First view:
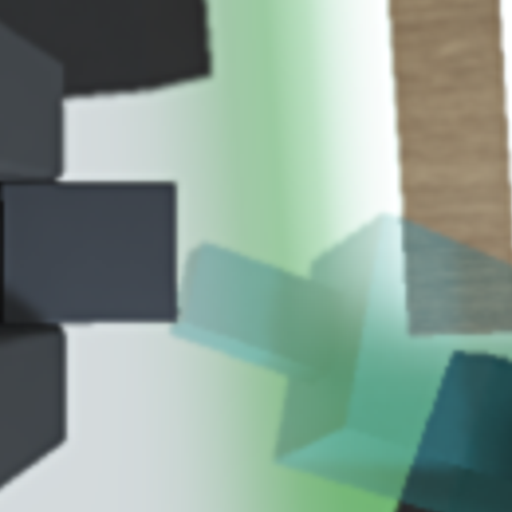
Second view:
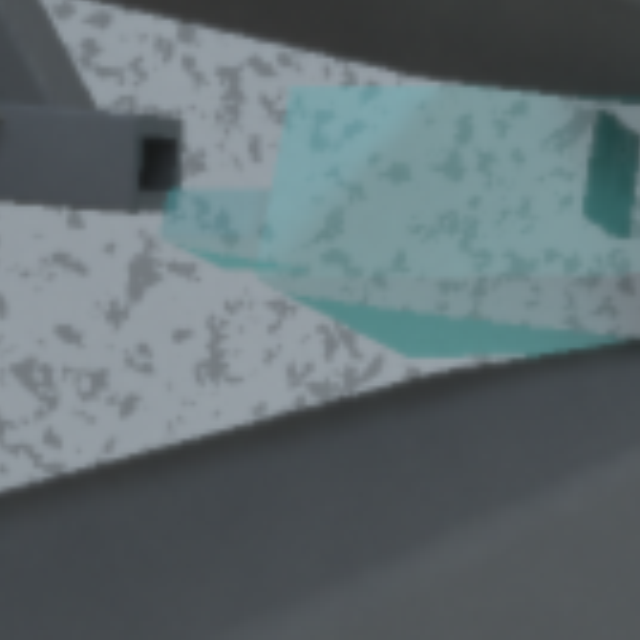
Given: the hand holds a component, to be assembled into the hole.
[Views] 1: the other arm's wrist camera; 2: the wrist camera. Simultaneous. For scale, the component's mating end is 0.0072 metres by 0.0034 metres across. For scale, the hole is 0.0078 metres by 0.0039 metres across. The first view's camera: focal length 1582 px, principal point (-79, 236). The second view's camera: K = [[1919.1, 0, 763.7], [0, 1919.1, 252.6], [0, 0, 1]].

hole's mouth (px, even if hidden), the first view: (160, 251)
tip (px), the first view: (185, 286)
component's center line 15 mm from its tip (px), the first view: (354, 348)
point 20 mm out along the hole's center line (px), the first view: (396, 248)
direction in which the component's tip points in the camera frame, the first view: [-0.94, -0.34, -0.11]
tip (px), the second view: (194, 230)
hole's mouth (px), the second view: (158, 164)
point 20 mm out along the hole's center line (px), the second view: (442, 188)
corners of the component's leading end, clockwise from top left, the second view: (166, 189), (229, 224), (220, 269), (157, 237)
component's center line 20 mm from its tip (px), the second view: (451, 227)
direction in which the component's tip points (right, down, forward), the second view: [-0.94, 0.01, 0.35]
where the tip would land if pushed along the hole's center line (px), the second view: (140, 226)
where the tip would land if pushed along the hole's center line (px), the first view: (141, 287)

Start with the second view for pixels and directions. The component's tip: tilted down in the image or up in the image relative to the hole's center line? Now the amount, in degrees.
5° down

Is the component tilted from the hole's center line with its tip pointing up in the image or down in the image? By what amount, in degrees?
5° down

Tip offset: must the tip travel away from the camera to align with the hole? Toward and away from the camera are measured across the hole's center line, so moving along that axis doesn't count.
yes

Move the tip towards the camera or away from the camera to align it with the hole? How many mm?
2.8 mm away

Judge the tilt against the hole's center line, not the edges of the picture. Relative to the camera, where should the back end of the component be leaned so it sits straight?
Away from the camera

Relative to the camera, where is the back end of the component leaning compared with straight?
Toward the camera

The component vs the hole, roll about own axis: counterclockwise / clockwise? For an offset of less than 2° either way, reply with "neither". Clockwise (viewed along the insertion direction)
clockwise

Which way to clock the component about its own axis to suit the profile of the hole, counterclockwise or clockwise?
counterclockwise

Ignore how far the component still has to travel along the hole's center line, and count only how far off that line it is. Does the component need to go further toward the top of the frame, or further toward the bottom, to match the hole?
Further toward the top

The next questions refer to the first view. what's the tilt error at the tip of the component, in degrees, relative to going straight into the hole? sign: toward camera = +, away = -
-6°

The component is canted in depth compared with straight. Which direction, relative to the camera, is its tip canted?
Away from the camera
